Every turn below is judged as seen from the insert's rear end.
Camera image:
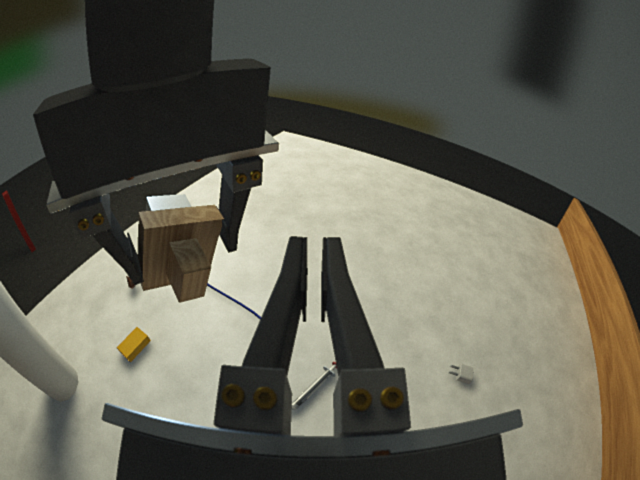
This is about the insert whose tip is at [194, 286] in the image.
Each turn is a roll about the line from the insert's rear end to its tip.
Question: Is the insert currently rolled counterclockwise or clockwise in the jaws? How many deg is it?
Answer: 17° counterclockwise

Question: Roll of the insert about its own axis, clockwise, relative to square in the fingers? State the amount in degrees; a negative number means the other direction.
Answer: -17
